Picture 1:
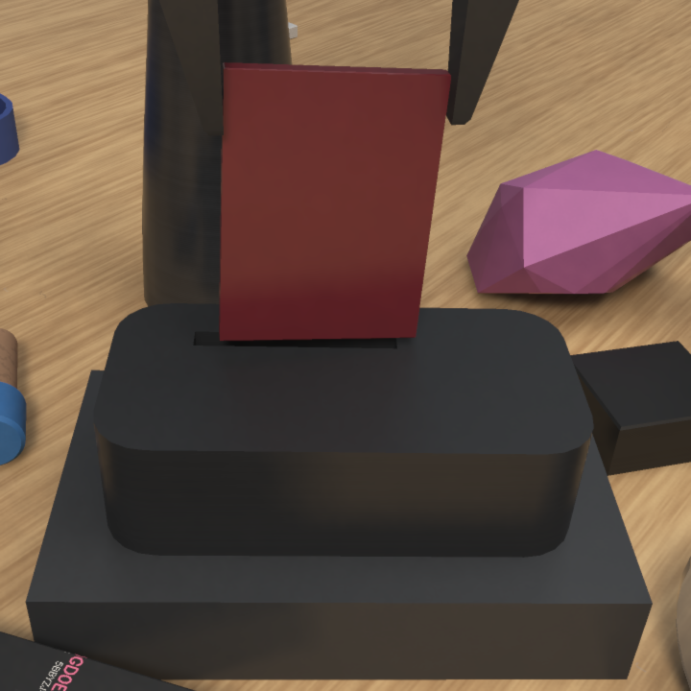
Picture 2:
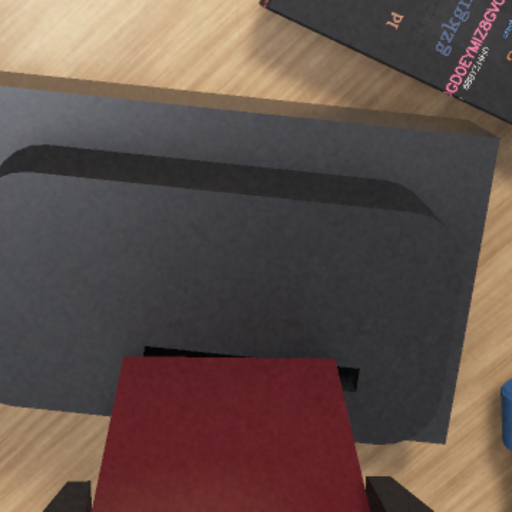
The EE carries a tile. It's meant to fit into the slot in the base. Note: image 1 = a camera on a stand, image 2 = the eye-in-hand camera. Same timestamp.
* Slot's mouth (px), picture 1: x=295, y=340
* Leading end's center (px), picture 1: x=318, y=335
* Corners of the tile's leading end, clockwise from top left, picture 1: x=218, y=332, x=412, y=329, x=415, y=338, x=219, y=341
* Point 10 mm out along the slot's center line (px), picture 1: x=296, y=299
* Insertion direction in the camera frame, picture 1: [-0.04, 0.81, 0.59]
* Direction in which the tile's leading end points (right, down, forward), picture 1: [-0.08, 0.84, 0.53]
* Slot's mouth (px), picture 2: x=250, y=369
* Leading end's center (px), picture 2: x=228, y=365
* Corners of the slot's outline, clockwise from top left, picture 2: x=144, y=345, x=359, y=368, x=356, y=392, x=141, y=369
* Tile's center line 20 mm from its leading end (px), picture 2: x=229, y=417
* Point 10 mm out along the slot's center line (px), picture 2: x=254, y=390
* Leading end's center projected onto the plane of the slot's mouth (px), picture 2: x=227, y=360
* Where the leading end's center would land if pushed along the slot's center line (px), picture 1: x=317, y=343

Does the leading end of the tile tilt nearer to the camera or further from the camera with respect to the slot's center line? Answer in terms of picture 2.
Nearer

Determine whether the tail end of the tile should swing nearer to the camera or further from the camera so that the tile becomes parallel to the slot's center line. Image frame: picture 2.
Nearer

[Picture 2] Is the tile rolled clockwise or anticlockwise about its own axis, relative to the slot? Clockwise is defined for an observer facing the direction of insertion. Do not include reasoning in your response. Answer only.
Anticlockwise

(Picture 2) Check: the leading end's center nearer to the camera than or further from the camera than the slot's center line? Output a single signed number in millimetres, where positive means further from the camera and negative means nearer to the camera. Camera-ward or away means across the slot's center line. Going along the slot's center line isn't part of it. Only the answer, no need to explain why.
-2.4

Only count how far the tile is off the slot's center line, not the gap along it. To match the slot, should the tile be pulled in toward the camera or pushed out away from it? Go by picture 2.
Pushed out

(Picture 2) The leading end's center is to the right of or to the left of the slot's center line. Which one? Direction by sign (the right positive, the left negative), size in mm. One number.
-4.1

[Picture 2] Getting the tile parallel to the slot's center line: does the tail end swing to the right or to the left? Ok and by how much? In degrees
Right, 3.2°

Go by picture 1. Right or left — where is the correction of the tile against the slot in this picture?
Left

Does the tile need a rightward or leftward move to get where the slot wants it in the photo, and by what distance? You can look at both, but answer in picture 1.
Leftward, 4.6 mm
